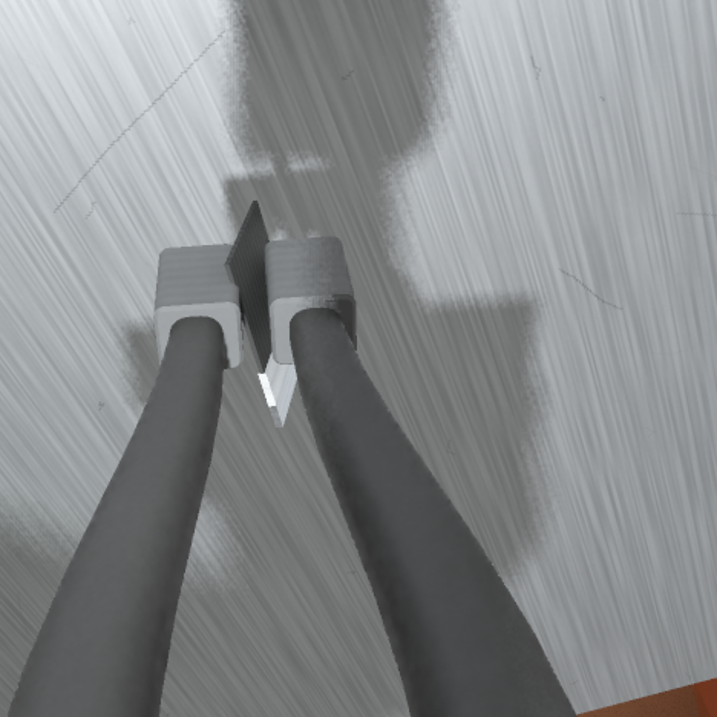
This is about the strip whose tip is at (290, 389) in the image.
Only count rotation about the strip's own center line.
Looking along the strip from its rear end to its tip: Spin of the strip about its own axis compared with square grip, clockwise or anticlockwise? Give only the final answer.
Clockwise
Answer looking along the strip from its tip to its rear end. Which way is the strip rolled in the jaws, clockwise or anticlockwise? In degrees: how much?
15° anticlockwise
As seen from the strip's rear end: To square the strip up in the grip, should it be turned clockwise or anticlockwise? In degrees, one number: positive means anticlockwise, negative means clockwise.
15
